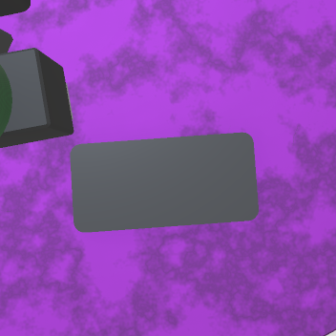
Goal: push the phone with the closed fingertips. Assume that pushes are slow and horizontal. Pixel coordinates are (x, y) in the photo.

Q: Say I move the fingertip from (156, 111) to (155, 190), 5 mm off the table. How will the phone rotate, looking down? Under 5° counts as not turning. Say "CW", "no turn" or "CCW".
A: CCW
